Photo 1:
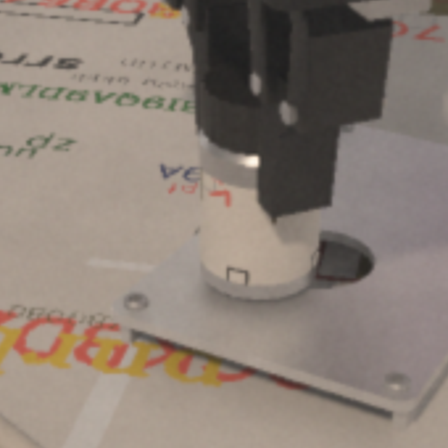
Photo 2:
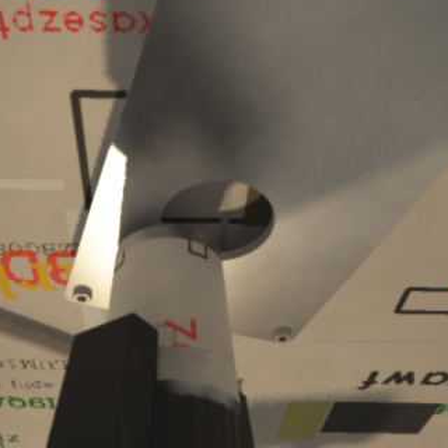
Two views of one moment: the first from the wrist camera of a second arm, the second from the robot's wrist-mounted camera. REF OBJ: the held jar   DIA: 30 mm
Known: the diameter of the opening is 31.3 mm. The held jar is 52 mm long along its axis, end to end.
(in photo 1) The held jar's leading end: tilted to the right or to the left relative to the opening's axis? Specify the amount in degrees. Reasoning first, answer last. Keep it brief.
Leading end at x=258, y=272
10 mm back along its center line: x=259, y=239
If it were straight, that would be at x=259, y=238
The difference has a component of 0.2 px to the right
At about 3.98 px/mm, that's 0.2 / 3.98 = 0.1 mm
Its back end leans asin(0.1 / 10) = 1° that way, so its leading end points to the left
Answer: Left, 1 degree

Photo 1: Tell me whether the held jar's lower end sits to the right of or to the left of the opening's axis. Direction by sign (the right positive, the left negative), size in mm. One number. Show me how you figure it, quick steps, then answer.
Leading end at x=258, y=272, opening at x=316, y=258
Gap along the axis ≈ 0.7 mm
Pushed straight in, it lands at x=258, y=275
Its miss has a component of 57.0 px to the left
Scale that way ≈ 3.85 px/mm
Offset = 57.0 / 3.85 = 14.8 mm
Answer: -14.8

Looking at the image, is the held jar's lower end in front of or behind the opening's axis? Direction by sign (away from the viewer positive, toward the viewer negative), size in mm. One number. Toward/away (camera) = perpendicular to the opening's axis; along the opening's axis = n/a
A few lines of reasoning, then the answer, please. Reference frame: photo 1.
Photo 1: leading end at x=258, y=272, opening at x=316, y=258
Photo 2: leading end at x=168, y=254, opening at x=217, y=223
Let g be the gap along the axis, d the offset away from photo 1's camera, and s the offset to the right in photo 1
s ≈ -14.8 mm
In photo 1 it looks -4.5 mm out along the axis: 0.87 g + 0.49 d + 0.01 s = -4.5
In photo 2 it looks 7.0 mm out along the axis: 0.74 g - 0.67 d + 0.01 s = 7.0
Solving: g = 0.6 mm, d = -10.0 mm
Answer: -10.0
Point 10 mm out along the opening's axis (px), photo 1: x=317, y=224
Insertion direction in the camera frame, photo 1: [-0.04, 0.85, 0.52]
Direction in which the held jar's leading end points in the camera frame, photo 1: [-0.05, 0.83, 0.56]
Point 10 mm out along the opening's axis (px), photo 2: x=220, y=254
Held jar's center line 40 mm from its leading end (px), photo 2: x=168, y=421
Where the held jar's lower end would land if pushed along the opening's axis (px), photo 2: x=168, y=252
